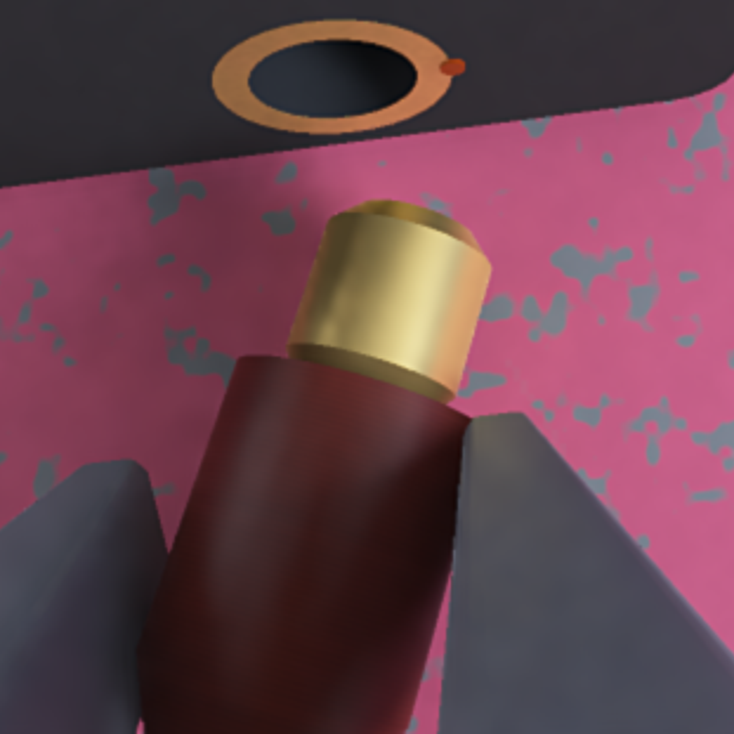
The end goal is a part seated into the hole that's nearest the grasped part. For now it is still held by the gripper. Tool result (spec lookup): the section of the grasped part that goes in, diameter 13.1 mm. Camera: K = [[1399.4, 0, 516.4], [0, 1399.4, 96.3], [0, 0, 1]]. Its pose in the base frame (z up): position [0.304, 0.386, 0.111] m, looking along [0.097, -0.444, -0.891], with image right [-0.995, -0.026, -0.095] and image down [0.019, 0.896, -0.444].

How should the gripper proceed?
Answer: Swing the part's rear end 20° right and 5° towards the camera, pivoting on its tip. Move the part 6 mm left and 2 mm towards the camera. Then guide it straight in.

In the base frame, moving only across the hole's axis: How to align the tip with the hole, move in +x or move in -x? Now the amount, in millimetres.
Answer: +x, 5 mm

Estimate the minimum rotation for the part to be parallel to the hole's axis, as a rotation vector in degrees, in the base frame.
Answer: [1, 0, 21]

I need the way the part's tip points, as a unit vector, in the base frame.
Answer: [-0.23, -0.97, 0.03]

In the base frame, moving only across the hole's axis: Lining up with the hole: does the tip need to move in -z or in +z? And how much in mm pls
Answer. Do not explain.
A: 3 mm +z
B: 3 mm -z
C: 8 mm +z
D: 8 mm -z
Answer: A

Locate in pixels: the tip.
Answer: (416, 223)

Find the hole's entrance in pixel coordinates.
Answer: (333, 80)

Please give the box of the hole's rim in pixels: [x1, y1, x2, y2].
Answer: [248, 38, 417, 118]

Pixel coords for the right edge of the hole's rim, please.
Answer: (417, 75)

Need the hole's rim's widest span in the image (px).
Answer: 169 px

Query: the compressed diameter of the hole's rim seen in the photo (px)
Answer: 79 px

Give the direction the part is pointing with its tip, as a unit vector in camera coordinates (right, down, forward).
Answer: [0.26, -0.89, 0.39]

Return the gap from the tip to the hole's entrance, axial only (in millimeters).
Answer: 12 mm

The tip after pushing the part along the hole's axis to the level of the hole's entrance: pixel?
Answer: (407, 90)

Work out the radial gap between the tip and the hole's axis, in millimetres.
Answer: 6 mm
